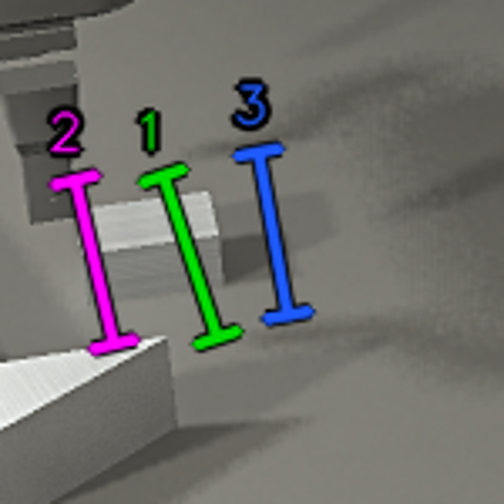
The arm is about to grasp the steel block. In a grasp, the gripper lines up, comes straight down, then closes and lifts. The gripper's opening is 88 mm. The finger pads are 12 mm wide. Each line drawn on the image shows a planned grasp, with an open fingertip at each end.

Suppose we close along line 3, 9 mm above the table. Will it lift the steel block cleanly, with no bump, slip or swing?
No
